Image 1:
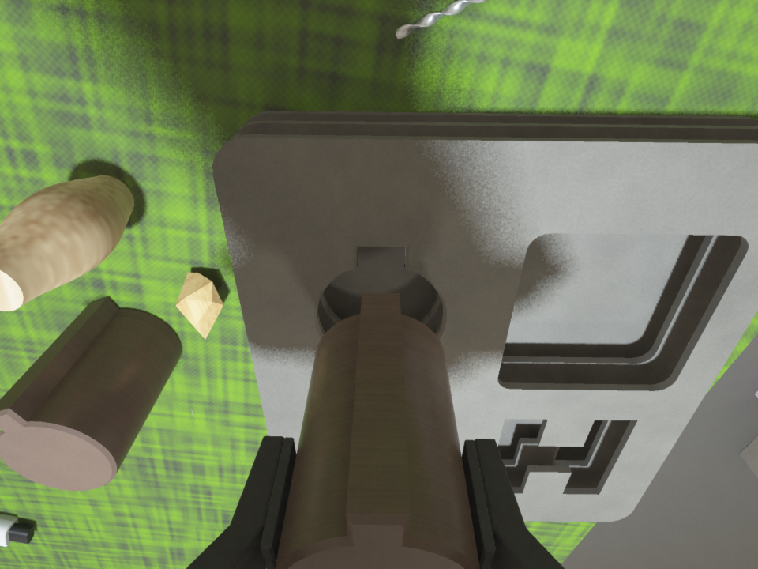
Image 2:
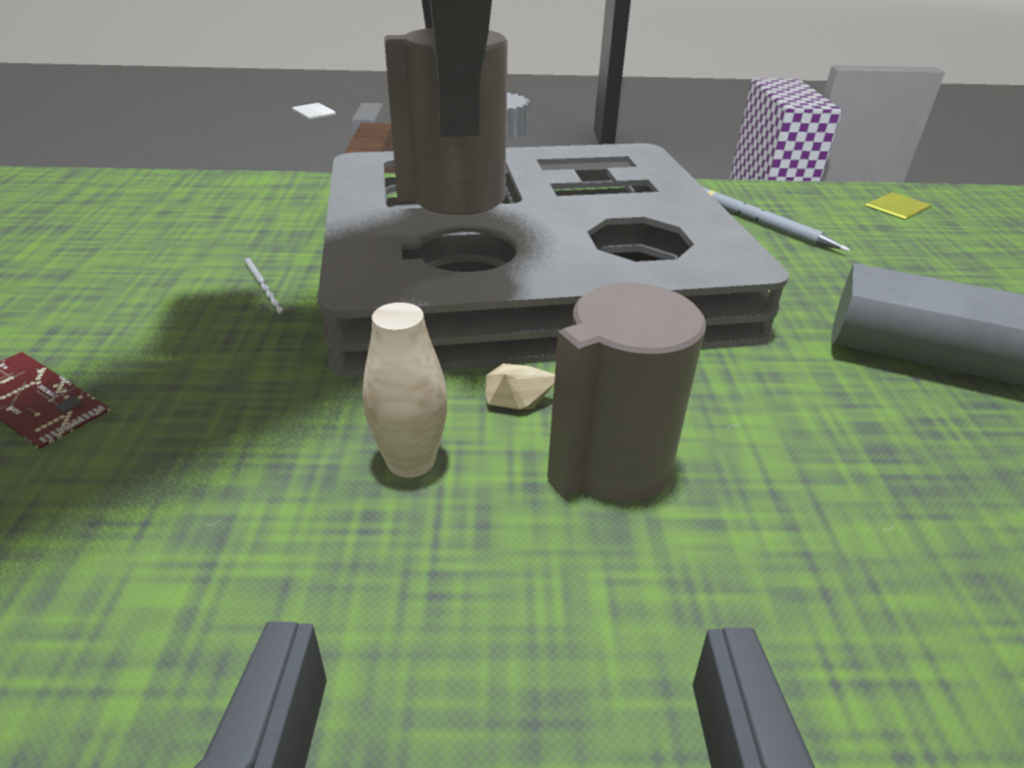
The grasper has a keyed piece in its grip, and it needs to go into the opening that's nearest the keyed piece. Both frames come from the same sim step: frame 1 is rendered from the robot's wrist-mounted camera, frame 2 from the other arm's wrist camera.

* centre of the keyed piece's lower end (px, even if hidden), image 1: (380, 360)
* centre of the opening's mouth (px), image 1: (380, 319)
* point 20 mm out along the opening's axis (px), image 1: (379, 358)
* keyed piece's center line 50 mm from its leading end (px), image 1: (378, 523)
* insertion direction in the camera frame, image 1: [0.01, -0.56, 0.83]
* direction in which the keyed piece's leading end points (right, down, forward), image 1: [0.01, -0.56, 0.83]
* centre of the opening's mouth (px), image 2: (466, 247)
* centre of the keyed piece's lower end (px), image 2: (458, 197)
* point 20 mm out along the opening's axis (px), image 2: (465, 205)
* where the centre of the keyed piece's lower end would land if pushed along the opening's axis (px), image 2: (460, 247)
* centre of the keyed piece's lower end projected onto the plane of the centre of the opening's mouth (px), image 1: (380, 312)

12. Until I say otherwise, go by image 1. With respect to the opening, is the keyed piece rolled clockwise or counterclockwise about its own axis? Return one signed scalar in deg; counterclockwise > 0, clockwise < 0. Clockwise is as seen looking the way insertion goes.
0

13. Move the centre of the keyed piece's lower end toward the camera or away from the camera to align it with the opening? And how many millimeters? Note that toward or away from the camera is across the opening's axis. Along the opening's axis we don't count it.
away, 2.9 mm

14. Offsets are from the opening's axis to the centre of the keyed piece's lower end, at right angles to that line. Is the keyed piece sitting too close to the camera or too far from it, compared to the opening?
Too close
